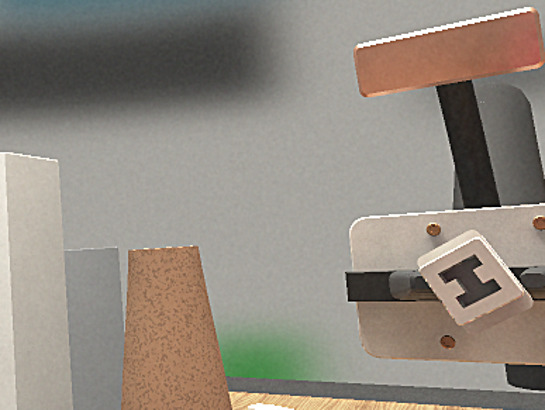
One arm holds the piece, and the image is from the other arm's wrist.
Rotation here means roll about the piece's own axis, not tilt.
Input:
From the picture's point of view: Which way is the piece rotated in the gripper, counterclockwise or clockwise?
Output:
counterclockwise
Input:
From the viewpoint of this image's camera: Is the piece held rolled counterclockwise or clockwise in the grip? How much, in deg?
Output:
counterclockwise, 28°
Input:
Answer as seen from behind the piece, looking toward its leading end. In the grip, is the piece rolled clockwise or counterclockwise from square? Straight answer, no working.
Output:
clockwise
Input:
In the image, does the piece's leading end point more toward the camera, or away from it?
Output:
toward
